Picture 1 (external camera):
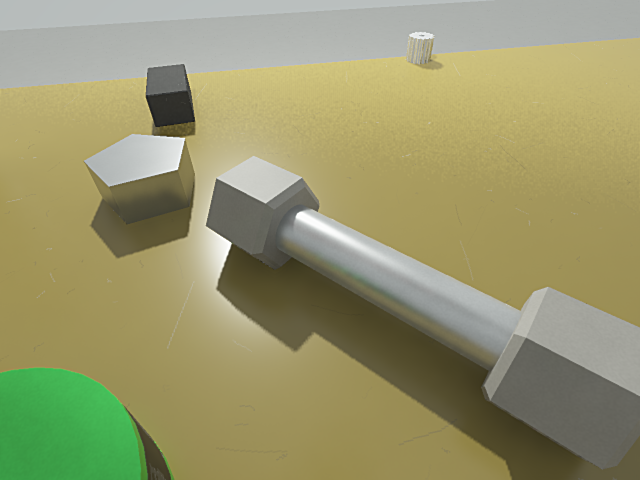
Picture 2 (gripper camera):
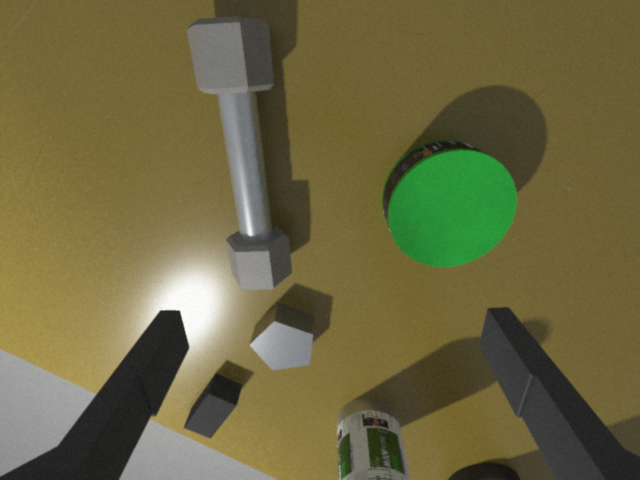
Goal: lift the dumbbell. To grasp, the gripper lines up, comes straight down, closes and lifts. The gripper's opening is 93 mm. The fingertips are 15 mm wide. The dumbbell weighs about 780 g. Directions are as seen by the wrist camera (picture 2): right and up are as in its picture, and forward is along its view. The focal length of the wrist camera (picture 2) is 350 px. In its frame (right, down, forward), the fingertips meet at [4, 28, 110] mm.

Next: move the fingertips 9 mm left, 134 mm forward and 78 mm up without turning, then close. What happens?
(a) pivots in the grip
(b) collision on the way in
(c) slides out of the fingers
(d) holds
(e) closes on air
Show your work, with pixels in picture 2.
Open fingertips: [246, 168] and [379, 165]
Their height above the table: 17 mm
Way in: a finger hits the dumbbell at [239, 163].
Answer: b

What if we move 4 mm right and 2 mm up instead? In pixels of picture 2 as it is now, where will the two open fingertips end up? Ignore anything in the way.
[196, 321] and [494, 319]

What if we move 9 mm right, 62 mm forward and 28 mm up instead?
[251, 239] and [442, 237]

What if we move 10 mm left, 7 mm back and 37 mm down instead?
[143, 460] and [459, 462]

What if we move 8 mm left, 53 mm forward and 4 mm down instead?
[210, 308] and [411, 306]

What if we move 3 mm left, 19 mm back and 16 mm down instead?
[146, 409] and [506, 409]

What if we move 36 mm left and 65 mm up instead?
[72, 123] and [366, 115]

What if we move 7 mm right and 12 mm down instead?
[207, 367] and [505, 367]
